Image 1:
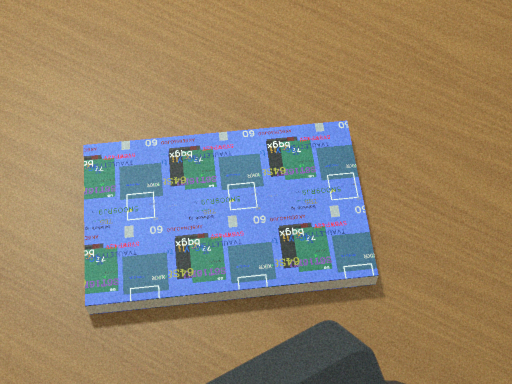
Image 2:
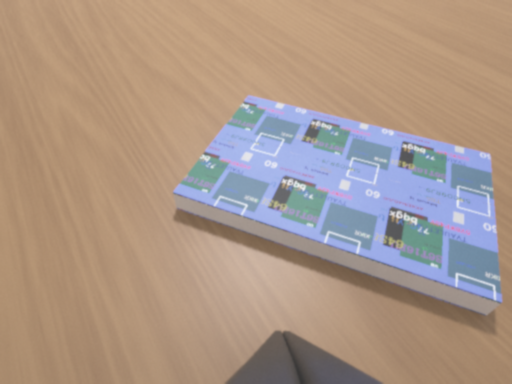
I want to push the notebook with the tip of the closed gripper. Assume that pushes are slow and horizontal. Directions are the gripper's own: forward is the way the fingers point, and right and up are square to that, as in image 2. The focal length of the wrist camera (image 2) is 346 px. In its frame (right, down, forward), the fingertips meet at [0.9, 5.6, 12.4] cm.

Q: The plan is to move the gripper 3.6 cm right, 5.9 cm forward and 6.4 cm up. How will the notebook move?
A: It slides along with almost no turn.

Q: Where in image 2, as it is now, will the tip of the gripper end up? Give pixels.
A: [341, 178]

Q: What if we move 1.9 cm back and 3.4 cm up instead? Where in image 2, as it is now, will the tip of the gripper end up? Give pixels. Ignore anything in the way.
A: [288, 266]
